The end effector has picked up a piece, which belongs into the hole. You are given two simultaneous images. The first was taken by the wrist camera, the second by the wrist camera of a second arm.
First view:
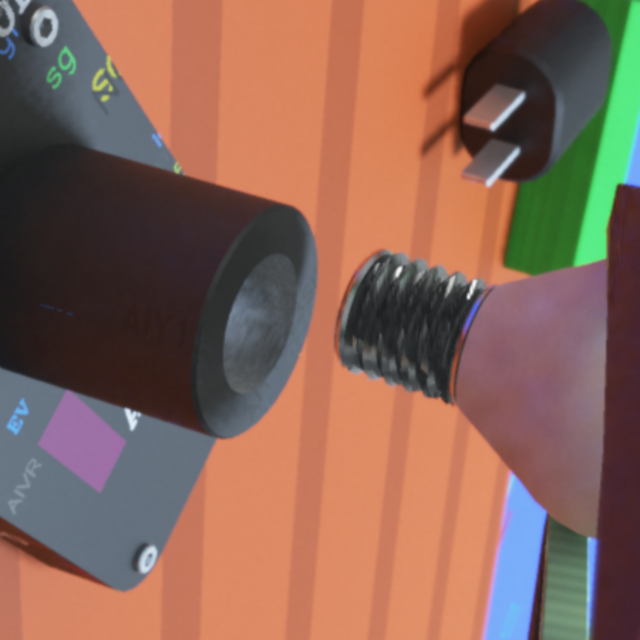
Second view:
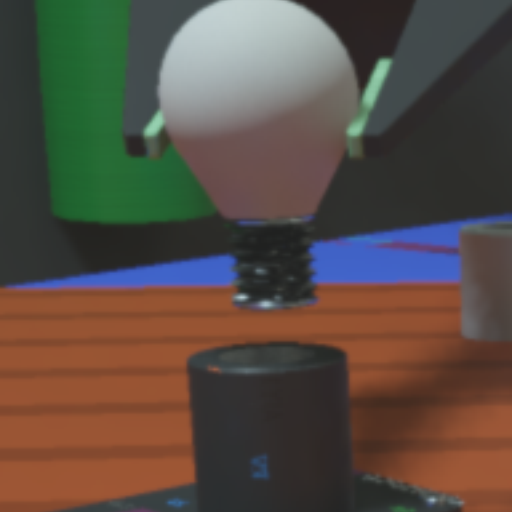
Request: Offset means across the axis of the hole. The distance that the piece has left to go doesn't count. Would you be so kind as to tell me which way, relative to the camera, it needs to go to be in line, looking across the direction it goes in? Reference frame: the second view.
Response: Away from the camera
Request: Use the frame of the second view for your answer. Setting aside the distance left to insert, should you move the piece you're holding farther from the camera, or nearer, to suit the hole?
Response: Farther
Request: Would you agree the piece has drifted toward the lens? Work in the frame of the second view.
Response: Yes
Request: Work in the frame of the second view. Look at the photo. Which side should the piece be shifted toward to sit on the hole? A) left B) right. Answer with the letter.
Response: A
